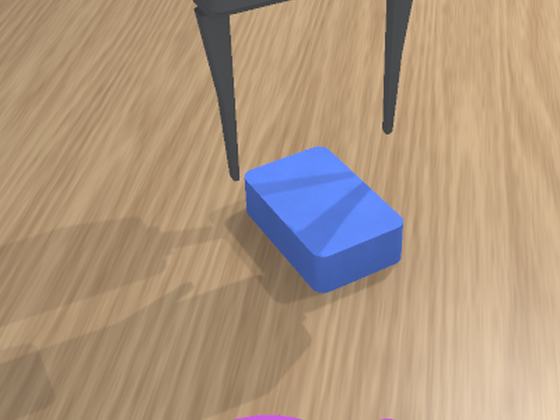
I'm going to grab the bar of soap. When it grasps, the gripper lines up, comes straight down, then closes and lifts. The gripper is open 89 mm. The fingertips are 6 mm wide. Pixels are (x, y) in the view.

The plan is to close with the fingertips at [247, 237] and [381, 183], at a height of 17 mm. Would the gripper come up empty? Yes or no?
No
